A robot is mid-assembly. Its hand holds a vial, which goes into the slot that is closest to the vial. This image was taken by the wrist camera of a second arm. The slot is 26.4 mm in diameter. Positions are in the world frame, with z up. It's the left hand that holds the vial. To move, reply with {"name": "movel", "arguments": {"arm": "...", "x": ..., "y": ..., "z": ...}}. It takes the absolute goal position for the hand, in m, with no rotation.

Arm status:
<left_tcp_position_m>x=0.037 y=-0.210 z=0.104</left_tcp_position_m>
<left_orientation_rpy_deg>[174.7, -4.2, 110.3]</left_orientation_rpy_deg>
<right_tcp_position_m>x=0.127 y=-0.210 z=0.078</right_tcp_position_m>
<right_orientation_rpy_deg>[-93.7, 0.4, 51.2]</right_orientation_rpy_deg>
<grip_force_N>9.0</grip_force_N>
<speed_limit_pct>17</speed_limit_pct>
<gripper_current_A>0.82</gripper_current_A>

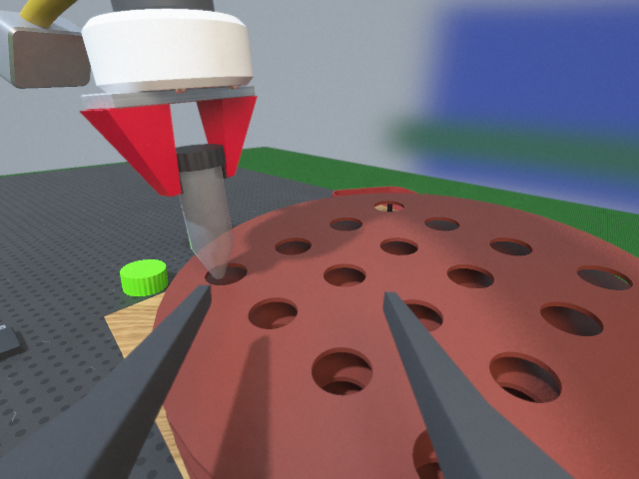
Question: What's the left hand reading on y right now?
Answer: -0.210 m
